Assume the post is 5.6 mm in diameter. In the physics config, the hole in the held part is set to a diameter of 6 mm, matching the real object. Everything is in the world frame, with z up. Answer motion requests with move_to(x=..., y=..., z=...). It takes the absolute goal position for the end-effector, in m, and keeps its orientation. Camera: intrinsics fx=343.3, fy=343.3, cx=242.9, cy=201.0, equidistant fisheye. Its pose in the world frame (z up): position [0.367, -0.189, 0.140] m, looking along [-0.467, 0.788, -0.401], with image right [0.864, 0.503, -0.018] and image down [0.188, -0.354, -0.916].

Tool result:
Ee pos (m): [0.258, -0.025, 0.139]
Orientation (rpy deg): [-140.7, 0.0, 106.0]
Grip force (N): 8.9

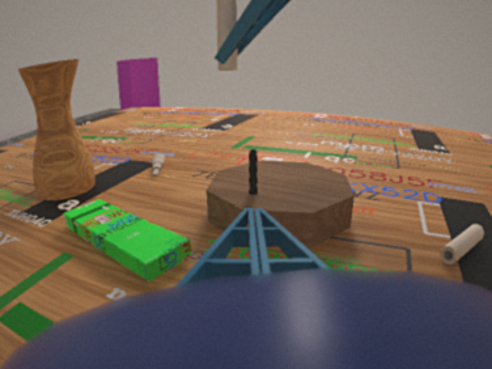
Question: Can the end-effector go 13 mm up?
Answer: move_to(x=0.258, y=-0.025, z=0.152)
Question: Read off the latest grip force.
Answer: 8.9 N
